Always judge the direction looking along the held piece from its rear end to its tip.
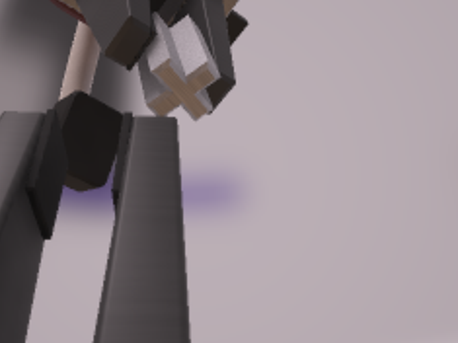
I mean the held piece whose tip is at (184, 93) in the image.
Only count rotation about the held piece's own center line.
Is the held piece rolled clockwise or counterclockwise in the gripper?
counterclockwise

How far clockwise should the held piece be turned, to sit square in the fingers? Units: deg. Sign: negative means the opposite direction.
+18
